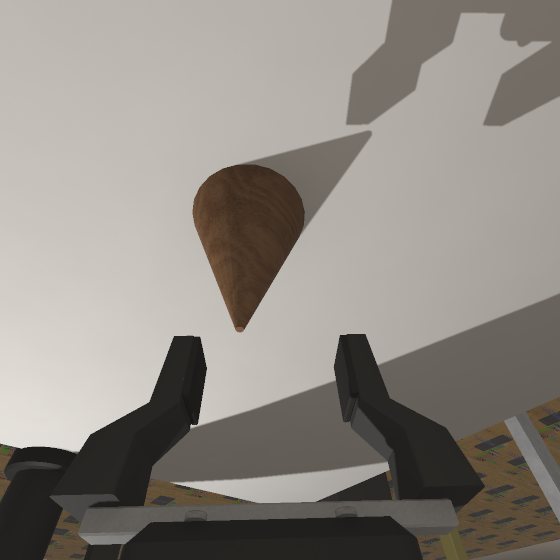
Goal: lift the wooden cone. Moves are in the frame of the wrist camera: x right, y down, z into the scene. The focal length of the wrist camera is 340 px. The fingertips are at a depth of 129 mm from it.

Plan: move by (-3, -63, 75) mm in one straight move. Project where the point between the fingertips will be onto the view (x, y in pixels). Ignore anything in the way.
(269, 219)

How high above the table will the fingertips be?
10 mm

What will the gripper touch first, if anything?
The wooden cone
